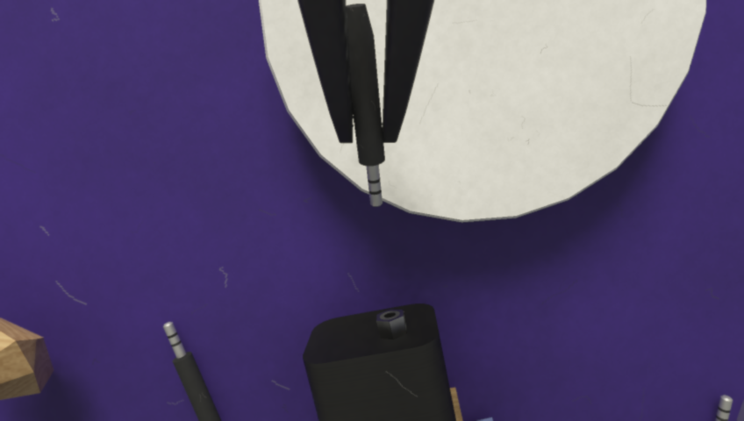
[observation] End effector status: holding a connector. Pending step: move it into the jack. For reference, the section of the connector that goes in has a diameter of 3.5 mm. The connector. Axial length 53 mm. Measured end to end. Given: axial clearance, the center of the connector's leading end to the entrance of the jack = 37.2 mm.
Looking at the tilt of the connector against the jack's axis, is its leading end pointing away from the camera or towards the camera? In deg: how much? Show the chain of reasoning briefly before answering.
If it were straight, the connector would be seen about 80° from end-on
It's seen about 59° from end-on
Its tail end leans 80 - 59 = 21° towards the camera, so its leading end points away from the camera
Final answer: away, 21 deg

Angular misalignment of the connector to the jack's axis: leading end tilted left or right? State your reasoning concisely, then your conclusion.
Leading end at (376, 204)
50 mm back along its center line: (356, 20)
If it were straight, that would be at (338, 23)
The difference has a component of 16.9 px right
At about 4.01 px/mm, that's 16.9 / 4.01 = 4.2 mm
Its tail end leans asin(4.2 / 50) = 5° that way, so its leading end points left
Final answer: left

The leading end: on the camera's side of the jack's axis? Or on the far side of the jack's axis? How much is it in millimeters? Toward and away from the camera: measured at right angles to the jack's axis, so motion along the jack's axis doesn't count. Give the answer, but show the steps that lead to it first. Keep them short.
Leading end at (376, 204), jack at (389, 315)
Gap along the axis ≈ 37.2 mm
Pushed straight in, it lands at (401, 324)
Its miss has a component of 11.4 px towards the camera
Scale that way ≈ 1.32 px/mm
Offset = 11.4 / 1.32 = 8.6 mm
Final answer: camera's side, 8.6 mm
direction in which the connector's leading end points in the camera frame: [0.10, 0.85, 0.52]
